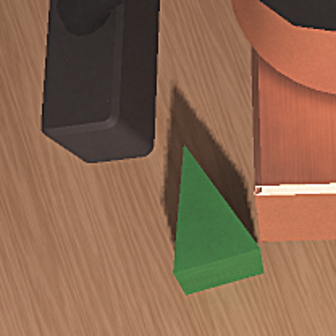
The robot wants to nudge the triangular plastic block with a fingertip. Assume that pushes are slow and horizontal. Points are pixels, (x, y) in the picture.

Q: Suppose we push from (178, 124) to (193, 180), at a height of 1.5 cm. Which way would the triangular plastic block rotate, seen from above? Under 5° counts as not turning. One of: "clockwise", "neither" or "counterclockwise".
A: neither
